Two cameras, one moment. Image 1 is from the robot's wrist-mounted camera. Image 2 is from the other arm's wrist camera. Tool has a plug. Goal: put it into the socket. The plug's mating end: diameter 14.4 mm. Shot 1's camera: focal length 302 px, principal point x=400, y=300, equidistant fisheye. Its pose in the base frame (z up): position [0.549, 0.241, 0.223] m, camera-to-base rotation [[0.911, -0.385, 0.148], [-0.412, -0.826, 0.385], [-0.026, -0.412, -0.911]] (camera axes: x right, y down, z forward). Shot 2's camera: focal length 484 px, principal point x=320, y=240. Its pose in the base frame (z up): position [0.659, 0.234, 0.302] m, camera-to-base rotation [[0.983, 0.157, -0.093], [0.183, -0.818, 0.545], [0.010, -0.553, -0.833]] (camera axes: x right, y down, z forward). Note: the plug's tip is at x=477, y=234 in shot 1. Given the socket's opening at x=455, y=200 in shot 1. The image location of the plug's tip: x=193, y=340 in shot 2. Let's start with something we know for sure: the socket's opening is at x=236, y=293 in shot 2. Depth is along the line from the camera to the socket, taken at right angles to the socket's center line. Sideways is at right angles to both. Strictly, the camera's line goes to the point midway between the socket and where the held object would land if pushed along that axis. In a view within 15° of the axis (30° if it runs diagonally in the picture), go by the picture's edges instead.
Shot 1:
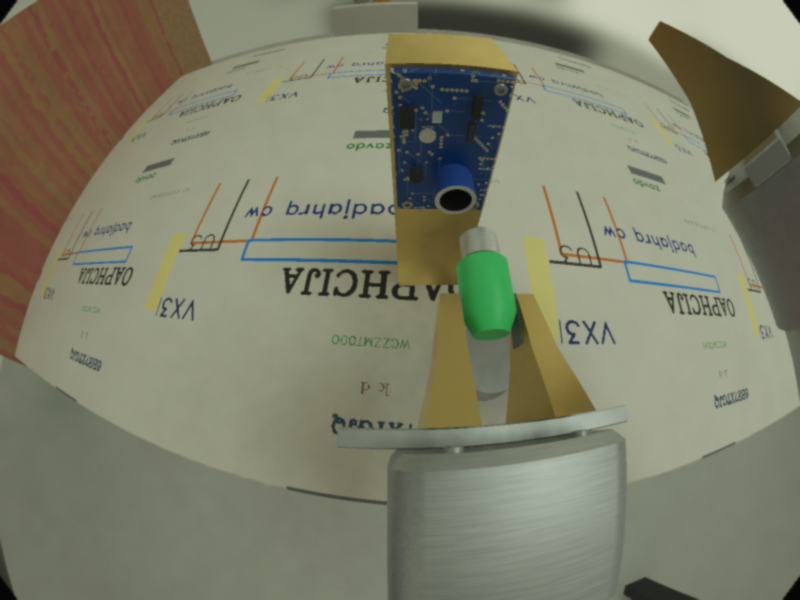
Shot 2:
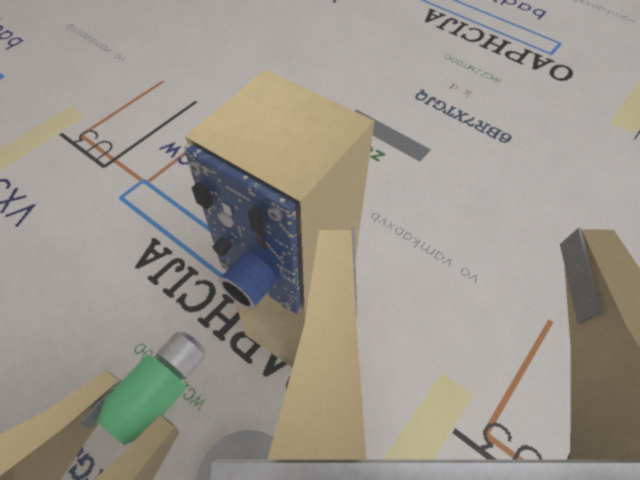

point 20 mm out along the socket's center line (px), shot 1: x=460, y=235
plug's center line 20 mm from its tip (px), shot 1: x=484, y=280
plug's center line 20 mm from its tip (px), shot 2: x=154, y=384
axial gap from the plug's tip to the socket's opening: 27.2 mm
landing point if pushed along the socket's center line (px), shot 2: x=241, y=287
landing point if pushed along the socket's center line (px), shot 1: x=468, y=185
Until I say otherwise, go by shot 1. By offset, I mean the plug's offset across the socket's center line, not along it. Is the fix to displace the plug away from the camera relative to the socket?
Yes
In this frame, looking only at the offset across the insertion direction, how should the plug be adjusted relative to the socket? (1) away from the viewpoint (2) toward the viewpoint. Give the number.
1
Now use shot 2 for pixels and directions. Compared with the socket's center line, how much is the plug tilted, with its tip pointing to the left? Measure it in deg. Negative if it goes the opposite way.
0
